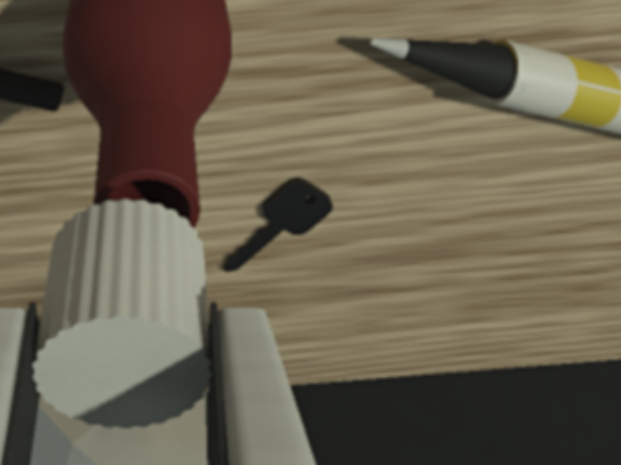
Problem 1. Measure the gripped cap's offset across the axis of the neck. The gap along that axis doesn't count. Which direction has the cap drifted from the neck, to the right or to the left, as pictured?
It has drifted to the left.
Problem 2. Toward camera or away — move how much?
4 mm away from the camera.
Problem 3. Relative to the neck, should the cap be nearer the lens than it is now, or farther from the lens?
Farther
